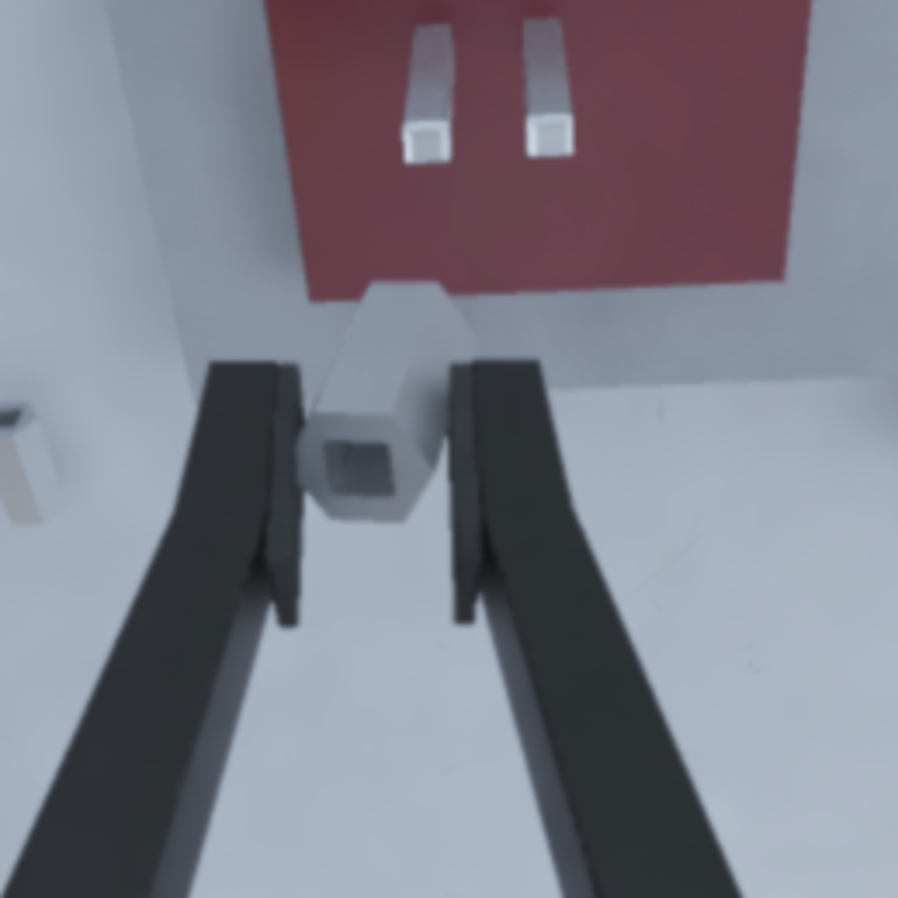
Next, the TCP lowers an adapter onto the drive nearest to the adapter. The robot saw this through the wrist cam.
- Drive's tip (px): (426, 144)
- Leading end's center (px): (410, 332)
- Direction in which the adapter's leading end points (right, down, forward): [0.18, -0.55, 0.82]
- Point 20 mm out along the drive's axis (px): (421, 210)
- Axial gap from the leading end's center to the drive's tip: 49.2 mm
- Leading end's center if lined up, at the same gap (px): (411, 332)
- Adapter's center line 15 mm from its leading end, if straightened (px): (404, 411)
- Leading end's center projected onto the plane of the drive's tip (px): (426, 145)

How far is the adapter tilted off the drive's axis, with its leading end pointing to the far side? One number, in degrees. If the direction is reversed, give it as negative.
1

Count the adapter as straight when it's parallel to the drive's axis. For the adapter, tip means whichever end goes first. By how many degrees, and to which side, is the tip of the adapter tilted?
9° to the right

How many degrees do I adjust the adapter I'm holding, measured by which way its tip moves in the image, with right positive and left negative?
-9°
